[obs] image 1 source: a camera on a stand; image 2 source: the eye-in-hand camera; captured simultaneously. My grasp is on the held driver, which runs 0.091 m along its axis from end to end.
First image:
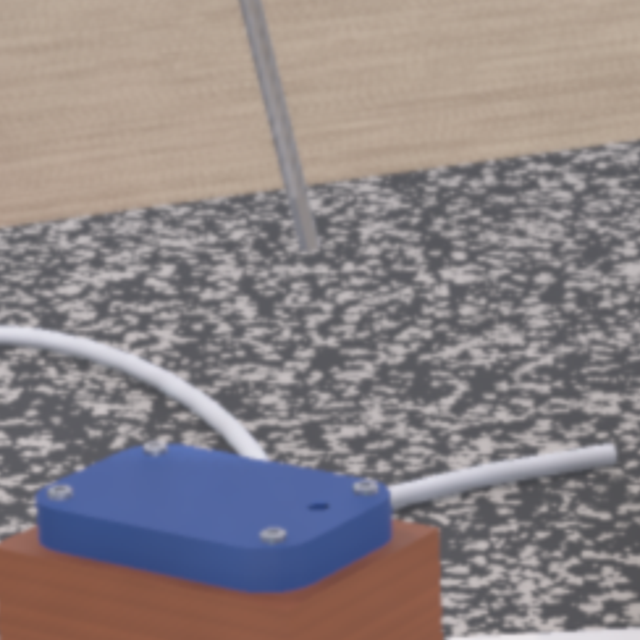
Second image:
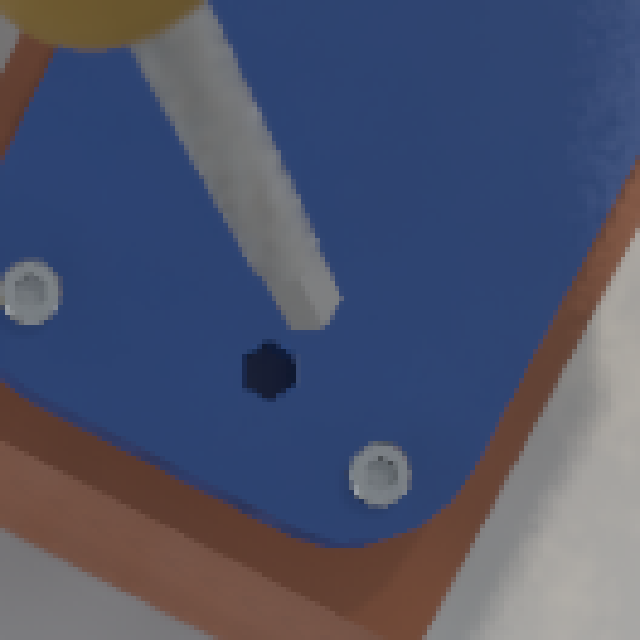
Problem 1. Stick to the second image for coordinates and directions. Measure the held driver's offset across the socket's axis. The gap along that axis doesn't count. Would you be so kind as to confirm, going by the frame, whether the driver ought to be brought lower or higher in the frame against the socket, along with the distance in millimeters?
Higher, 1.2 mm
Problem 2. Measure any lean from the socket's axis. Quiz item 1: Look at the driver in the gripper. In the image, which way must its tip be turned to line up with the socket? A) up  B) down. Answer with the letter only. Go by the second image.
A
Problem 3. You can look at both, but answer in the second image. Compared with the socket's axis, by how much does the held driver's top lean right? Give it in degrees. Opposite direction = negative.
-14
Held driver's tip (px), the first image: [310, 247]
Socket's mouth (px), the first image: [318, 506]
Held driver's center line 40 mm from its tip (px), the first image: [255, 22]
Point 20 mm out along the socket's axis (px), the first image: [312, 391]
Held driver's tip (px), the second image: [309, 301]
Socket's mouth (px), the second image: [269, 370]
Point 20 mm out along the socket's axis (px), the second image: [302, 334]
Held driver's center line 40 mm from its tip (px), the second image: [174, 34]
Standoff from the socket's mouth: 44.8 mm
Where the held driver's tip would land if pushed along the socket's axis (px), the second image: [233, 388]
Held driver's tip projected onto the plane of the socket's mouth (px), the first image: [323, 511]
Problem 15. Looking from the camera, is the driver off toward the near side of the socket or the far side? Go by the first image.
Near side
